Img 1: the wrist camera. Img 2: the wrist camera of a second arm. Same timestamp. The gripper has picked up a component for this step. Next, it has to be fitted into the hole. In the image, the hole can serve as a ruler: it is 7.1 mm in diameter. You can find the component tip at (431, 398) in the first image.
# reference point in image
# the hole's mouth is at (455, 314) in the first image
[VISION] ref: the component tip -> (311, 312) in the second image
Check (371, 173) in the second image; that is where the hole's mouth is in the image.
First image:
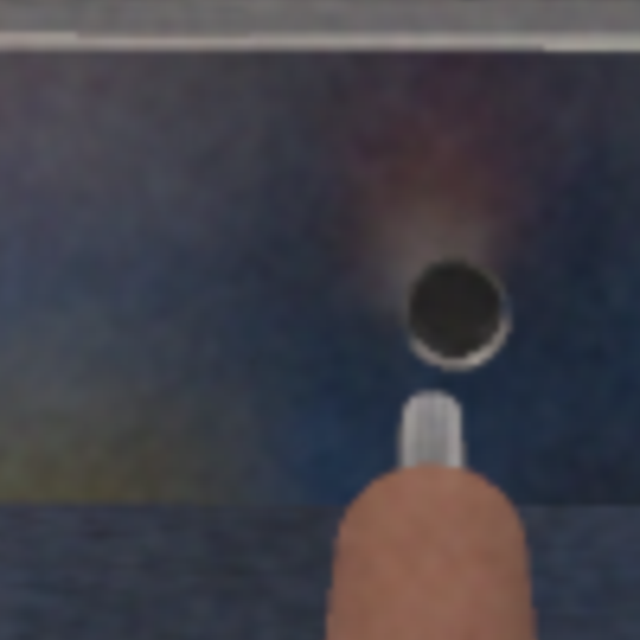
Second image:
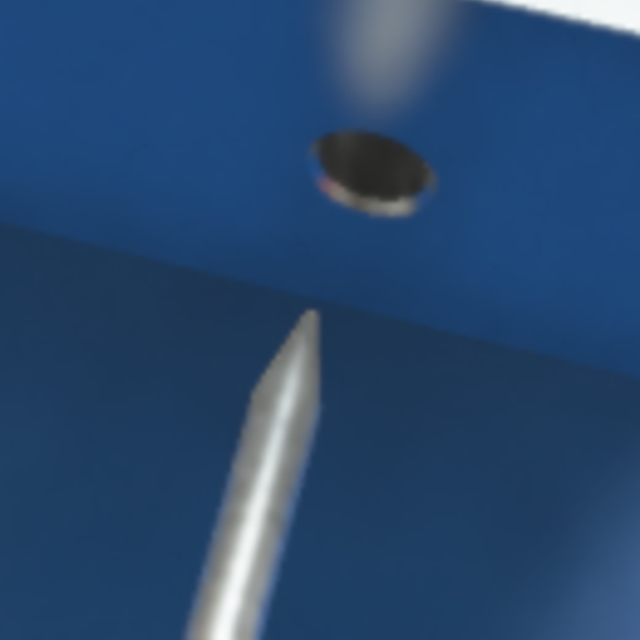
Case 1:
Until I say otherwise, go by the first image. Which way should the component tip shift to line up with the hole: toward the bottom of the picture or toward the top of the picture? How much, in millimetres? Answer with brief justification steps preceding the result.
Tip at (431, 398), hole at (455, 314)
Gap along the axis ≈ 8.0 mm
Pushed straight in, it lands at (432, 371)
Its miss has a component of 56.7 px toward the bottom of the picture
Scale that way ≈ 12.99 px/mm
Offset = 56.7 / 12.99 = 4.4 mm
So: 4.4 mm up
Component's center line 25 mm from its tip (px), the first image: (431, 498)
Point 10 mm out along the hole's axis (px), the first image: (456, 346)
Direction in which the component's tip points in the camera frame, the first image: [0.00, -0.42, 0.91]
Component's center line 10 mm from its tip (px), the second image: (272, 453)
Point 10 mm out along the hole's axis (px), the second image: (335, 306)
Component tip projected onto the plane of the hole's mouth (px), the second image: (340, 207)

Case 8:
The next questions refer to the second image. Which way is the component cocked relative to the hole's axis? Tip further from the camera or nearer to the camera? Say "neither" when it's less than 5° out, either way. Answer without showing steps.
neither

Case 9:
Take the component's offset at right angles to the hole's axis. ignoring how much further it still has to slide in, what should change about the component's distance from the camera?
make it closer

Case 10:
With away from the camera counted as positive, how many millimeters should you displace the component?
-4.5 mm
